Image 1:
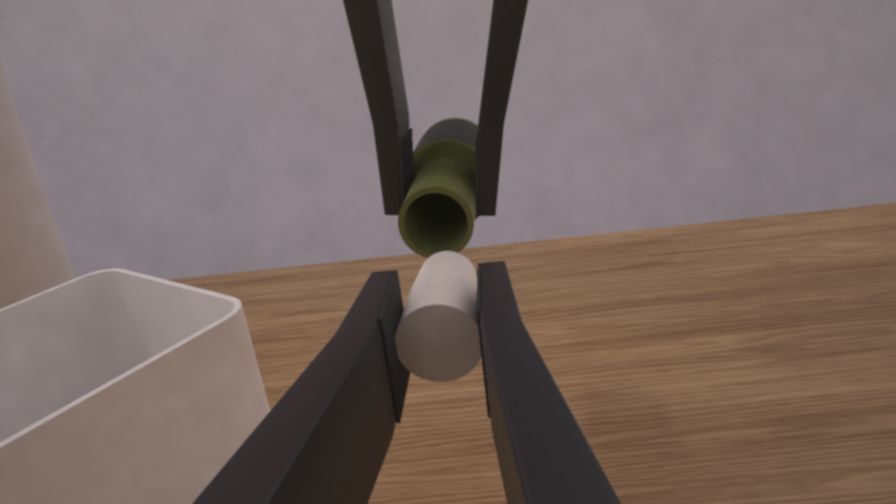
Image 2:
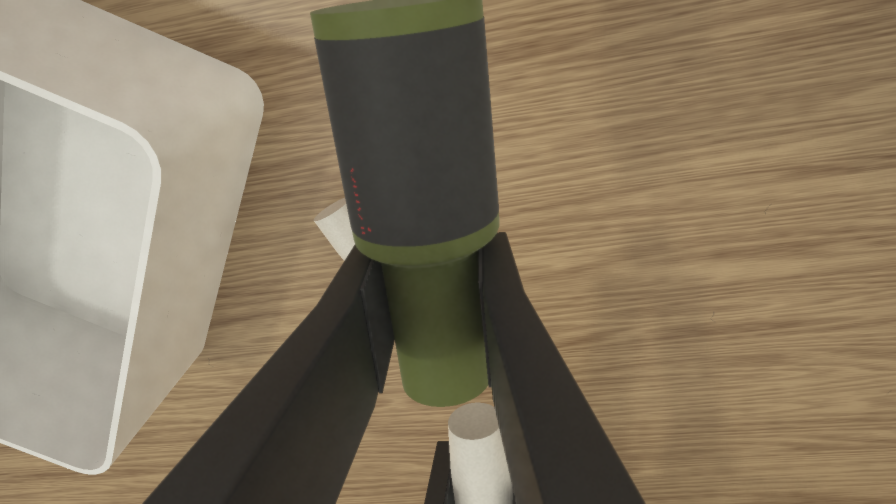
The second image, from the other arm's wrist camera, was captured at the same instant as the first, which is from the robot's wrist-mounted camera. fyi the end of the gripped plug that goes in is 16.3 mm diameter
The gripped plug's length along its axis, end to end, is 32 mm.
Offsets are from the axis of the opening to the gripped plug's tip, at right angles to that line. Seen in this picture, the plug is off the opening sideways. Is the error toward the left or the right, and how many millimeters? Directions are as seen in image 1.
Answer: Toward the right, 6.2 mm
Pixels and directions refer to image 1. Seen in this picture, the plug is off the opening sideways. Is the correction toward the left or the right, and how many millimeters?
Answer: Toward the left, 6.2 mm
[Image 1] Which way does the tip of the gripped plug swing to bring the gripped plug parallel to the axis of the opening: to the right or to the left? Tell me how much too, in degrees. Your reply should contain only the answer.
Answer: Right, 1 degree
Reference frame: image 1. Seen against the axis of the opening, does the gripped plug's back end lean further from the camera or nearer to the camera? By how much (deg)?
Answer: 0 degrees
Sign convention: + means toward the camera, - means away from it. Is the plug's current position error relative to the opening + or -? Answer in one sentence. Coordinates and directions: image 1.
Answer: The error is -.
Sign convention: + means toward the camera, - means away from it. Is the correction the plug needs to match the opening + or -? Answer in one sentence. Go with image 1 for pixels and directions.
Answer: The correction is +.
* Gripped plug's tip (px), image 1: (447, 277)
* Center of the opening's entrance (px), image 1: (435, 223)
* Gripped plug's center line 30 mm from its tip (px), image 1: (439, 339)
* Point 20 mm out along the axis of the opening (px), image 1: (427, 251)
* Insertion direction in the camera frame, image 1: [0.08, -0.37, 0.92]
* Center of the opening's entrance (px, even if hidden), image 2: (446, 377)
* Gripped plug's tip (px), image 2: (474, 420)
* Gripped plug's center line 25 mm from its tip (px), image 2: (485, 492)
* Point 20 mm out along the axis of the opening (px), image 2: (455, 443)
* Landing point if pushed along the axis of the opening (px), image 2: (467, 357)
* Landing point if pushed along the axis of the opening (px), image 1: (453, 248)
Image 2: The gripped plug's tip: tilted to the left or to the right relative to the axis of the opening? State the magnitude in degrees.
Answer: Left, 1 degree
